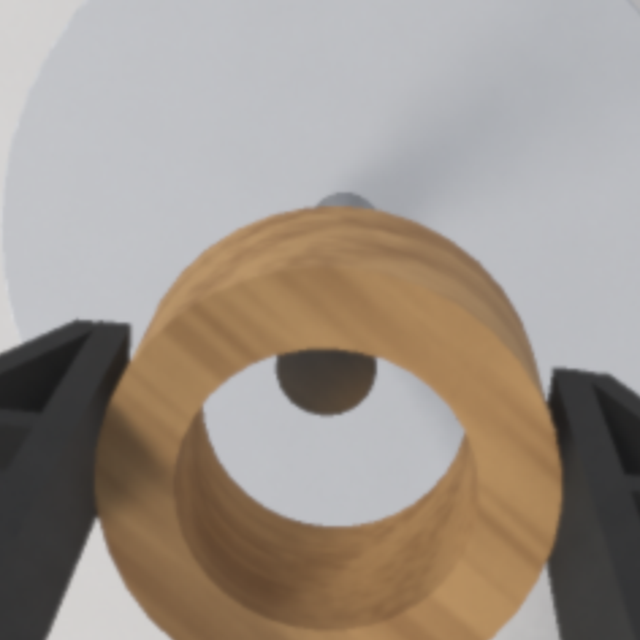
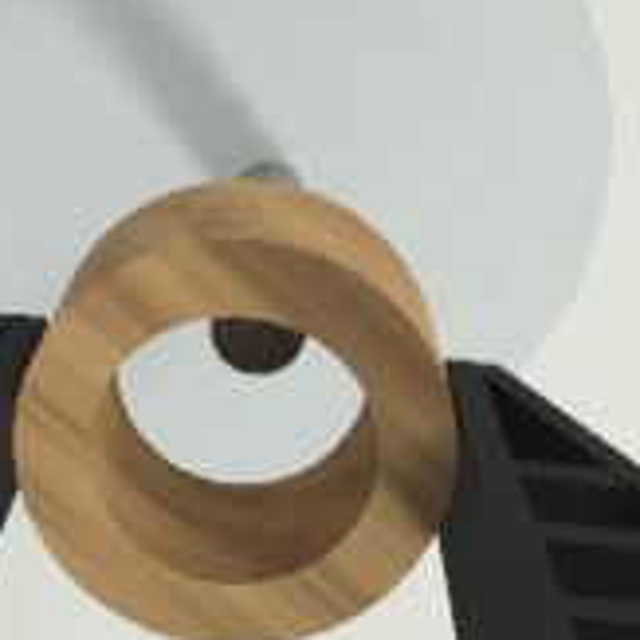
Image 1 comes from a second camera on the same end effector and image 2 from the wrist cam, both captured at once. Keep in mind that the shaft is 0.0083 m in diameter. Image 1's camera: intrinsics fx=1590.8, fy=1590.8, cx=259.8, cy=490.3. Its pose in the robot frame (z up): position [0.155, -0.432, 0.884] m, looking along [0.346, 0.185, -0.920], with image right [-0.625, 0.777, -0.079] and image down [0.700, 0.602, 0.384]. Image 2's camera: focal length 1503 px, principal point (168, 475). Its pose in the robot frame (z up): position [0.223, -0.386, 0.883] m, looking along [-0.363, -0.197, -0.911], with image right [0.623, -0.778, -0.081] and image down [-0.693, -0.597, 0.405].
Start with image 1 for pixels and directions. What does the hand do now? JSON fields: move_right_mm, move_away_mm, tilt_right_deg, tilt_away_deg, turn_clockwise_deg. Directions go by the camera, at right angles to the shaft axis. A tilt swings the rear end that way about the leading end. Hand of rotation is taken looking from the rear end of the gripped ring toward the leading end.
{"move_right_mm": -1.0, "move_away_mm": 0.3, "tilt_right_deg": 0, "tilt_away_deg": 0, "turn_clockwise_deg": 0}
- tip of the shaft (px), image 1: (326, 368)
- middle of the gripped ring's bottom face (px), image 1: (334, 405)
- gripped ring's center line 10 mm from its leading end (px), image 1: (329, 452)
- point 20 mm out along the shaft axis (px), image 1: (314, 457)
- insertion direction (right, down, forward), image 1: [0.08, -0.38, 0.92]
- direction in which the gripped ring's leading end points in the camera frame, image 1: [0.08, -0.38, 0.92]
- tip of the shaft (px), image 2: (258, 329)
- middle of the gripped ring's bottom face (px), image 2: (242, 369)
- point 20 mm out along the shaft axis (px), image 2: (251, 415)
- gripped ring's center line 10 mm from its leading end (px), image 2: (237, 414)
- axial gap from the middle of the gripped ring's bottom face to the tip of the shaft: 9 mm
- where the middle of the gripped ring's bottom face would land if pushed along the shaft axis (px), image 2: (245, 331)
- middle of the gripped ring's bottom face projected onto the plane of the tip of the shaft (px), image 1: (338, 366)
